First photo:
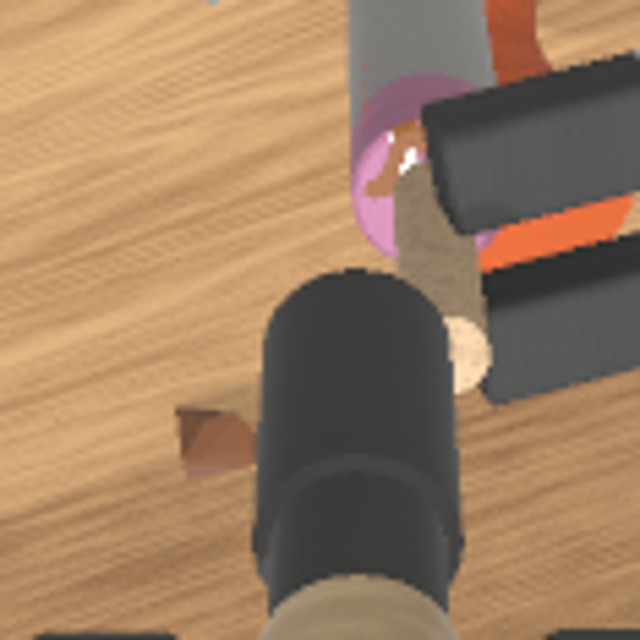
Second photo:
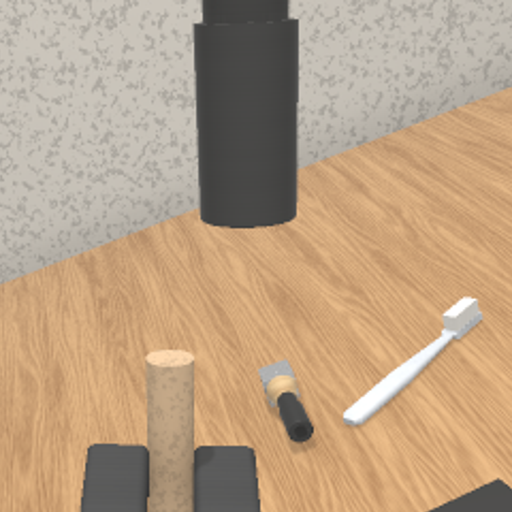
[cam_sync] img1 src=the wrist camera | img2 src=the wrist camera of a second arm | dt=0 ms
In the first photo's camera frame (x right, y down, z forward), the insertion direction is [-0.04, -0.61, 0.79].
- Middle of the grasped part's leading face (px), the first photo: (357, 352)
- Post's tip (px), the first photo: (445, 356)
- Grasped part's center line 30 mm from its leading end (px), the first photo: (358, 598)
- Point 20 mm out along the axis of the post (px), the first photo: (456, 483)
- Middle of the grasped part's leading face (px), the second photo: (248, 217)
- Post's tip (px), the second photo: (170, 357)
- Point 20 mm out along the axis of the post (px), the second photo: (168, 215)
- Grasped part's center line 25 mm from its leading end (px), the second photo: (245, 14)
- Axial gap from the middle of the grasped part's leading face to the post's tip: 18.5 mm
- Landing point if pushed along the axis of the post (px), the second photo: (244, 345)
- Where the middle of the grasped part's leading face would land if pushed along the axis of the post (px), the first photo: (354, 241)
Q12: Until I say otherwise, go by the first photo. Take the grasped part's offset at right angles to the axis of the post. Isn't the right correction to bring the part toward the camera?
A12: No
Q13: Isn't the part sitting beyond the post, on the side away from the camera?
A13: No
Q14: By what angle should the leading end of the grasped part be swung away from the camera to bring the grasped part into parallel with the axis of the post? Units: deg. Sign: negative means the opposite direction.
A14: 2.7
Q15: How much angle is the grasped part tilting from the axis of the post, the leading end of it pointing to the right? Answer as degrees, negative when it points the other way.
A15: 0.7
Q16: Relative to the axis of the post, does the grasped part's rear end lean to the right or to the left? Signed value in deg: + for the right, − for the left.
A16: -0.7
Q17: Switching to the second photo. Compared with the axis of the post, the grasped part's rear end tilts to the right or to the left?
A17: Left
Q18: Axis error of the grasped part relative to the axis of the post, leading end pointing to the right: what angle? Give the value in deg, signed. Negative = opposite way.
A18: 2.6
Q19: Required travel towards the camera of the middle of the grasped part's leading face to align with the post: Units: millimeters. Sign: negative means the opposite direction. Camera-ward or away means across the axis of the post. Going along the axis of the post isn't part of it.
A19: 5.5
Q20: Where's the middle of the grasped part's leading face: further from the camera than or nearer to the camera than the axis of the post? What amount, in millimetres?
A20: Further, 5.5 mm
